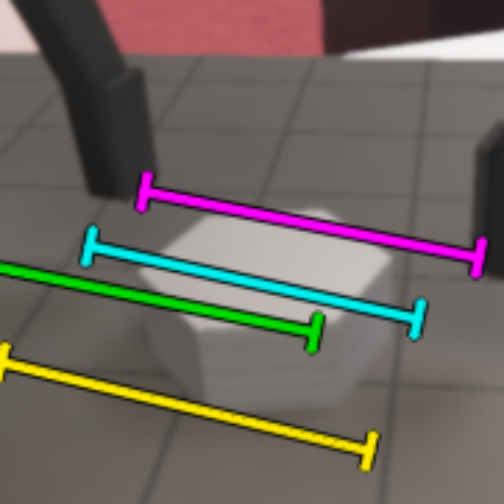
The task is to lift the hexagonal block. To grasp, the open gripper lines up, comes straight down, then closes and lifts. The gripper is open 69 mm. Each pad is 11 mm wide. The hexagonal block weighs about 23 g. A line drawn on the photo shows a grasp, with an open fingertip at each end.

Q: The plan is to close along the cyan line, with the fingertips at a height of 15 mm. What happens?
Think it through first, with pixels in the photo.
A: Open fingertips: [89, 246] and [417, 319]
Way in: clear.
The fingers overlap it by 3 mm from their tips.
Width at the pads: 39 mm
Once gripped, the pads press on it head-on.
Weight: about 23 g
Center of mass: [269, 305], 2 mm horizontally from the middle of where it's gripped
The pads can hold that.
Answer: It's held firmly, and lifts cleanly.
